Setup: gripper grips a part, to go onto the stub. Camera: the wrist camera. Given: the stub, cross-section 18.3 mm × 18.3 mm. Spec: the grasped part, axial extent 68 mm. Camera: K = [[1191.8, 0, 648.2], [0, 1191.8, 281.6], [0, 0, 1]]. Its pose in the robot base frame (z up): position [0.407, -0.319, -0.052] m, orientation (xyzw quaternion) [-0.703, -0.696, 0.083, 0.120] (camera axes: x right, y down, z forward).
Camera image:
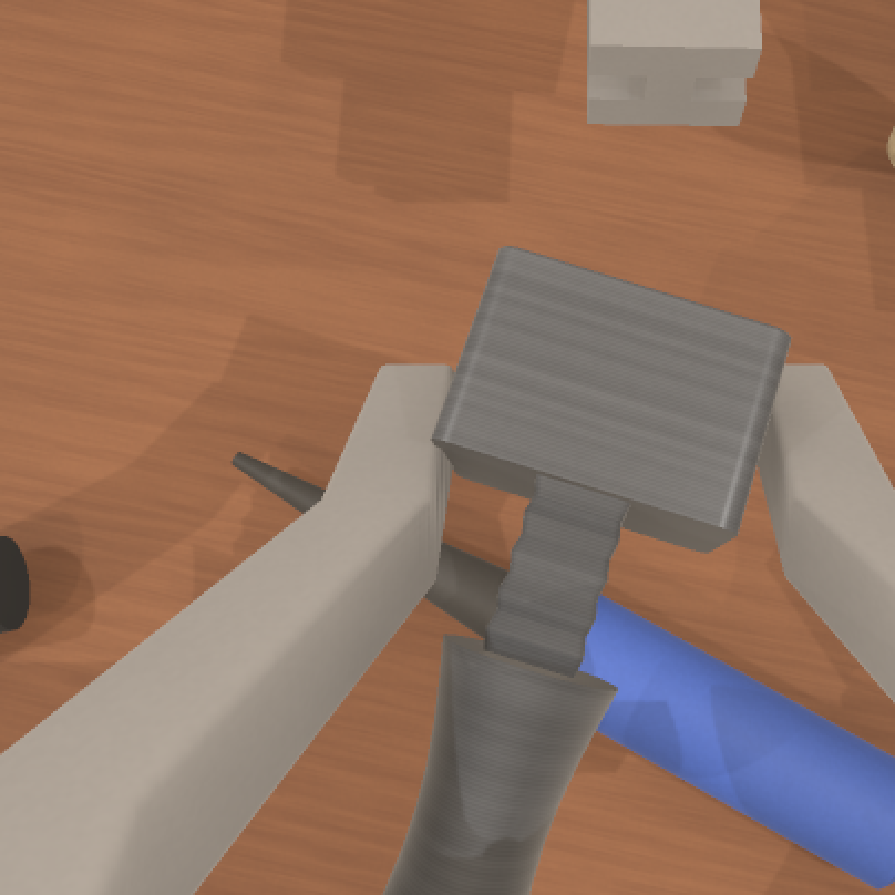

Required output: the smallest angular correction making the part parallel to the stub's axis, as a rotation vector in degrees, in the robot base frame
[-1, -3, 18]
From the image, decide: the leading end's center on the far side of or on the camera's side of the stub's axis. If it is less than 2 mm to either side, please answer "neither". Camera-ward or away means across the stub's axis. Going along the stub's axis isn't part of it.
neither
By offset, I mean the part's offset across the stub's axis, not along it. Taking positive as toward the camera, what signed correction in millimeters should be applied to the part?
-1 mm
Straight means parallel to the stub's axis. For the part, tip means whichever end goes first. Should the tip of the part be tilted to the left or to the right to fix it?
The tip should be tilted to the left.
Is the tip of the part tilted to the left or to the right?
The tip is tilted to the right.
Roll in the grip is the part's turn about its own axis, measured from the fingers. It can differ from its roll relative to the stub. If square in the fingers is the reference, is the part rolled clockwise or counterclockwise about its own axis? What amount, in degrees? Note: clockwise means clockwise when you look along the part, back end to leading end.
0°
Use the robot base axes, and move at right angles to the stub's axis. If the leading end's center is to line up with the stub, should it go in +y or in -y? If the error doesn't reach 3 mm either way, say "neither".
+y
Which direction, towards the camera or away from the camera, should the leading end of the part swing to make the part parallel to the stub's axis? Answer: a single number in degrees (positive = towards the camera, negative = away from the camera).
-2
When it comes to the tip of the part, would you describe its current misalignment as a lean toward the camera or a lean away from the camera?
Toward
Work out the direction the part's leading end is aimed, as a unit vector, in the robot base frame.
[-0.95, 0.31, 0.00]
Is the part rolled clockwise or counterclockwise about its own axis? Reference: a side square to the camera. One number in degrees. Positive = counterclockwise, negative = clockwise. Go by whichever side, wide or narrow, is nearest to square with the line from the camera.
1
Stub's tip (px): (669,88)
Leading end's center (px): (638,324)
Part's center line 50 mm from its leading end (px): (481,821)
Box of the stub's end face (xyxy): [587, 46, 759, 125]
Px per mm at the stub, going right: 8.8
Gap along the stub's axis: 28 mm
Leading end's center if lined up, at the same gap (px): (676,326)
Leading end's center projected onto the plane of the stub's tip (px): (634,85)
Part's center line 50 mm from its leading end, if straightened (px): (647,849)
